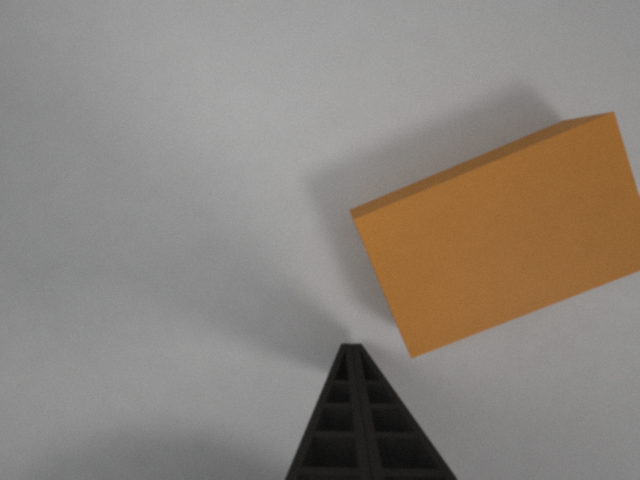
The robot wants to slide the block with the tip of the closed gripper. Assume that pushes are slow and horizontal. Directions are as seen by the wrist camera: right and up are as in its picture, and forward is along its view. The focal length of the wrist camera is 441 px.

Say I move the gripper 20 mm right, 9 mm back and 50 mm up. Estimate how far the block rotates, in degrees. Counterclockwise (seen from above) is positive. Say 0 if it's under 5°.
-24

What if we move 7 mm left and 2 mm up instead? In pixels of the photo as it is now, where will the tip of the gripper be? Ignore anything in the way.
[329, 361]
